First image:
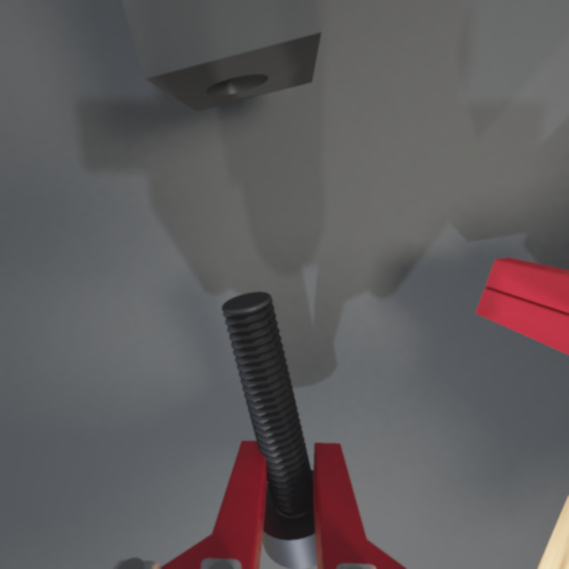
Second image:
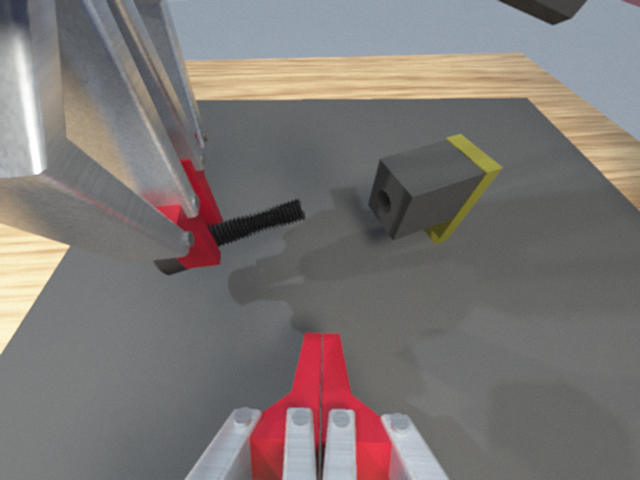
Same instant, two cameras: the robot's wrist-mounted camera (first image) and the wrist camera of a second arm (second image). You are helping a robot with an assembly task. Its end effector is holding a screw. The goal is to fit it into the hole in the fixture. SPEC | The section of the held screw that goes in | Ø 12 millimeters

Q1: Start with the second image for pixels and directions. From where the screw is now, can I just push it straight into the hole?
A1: No. Move the screw 9.4 mm toward the bottom of the picture and 2.3 mm nearer to the camera. Then slide it straight in.
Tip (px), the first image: [246, 300]
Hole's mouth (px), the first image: [237, 85]
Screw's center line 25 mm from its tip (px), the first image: [269, 395]
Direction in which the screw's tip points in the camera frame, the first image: [-0.20, -0.94, -0.28]
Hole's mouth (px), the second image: [384, 201]
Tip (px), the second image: [301, 209]
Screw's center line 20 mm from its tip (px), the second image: [263, 220]
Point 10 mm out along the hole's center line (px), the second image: [367, 207]
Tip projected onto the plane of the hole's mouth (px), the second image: [377, 185]
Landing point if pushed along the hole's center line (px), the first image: [191, 92]
